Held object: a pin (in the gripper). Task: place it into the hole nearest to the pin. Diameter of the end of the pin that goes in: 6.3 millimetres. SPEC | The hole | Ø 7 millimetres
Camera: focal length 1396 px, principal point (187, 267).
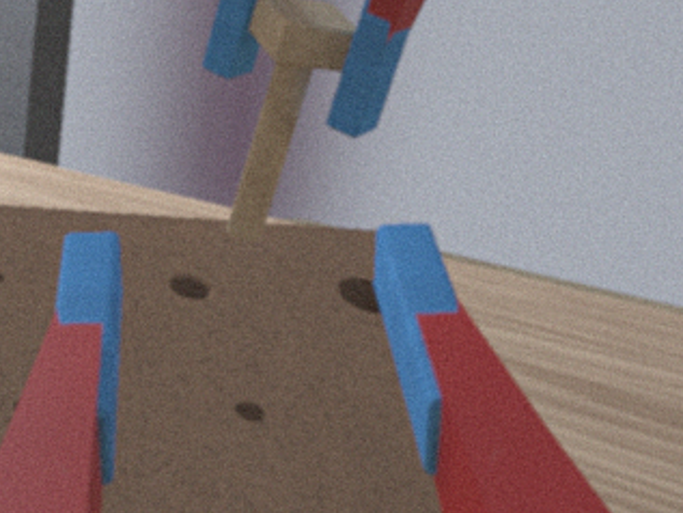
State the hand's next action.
Swing the pin's back end 3 degrees nearer to the camera, pivoting on its tip. Move the pin 6.3 mm to the left and 8.9 mm nearer to the camera. Then guide it straight in.
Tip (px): (243, 232)
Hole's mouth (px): (190, 286)
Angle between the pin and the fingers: 0 degrees
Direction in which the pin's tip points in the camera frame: [-0.25, 0.86, 0.46]
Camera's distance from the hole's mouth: 24.0 cm
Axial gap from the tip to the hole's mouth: 8.2 mm
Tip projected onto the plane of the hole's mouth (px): (232, 271)
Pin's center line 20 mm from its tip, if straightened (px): (273, 131)
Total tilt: 3 degrees
